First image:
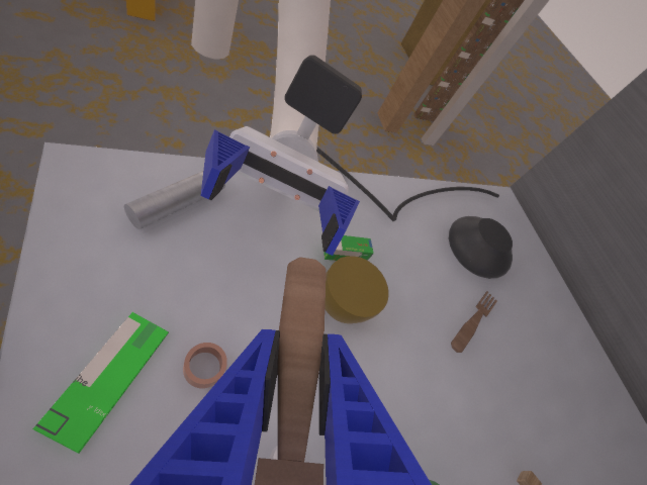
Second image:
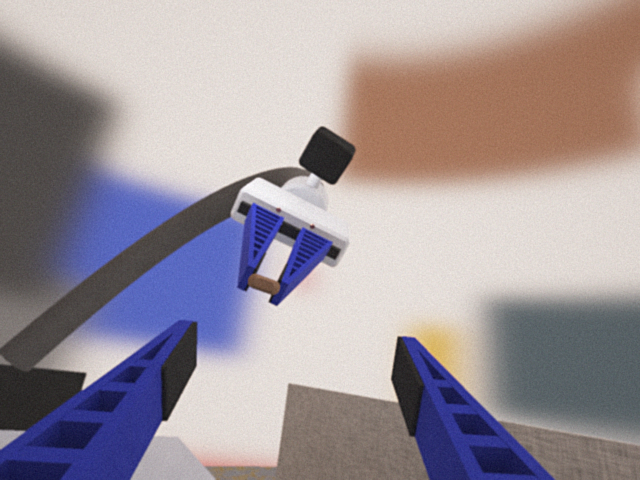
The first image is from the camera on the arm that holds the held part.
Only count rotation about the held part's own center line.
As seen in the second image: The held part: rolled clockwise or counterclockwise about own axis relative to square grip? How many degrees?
5.7 degrees counterclockwise

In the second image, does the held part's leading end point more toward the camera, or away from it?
toward
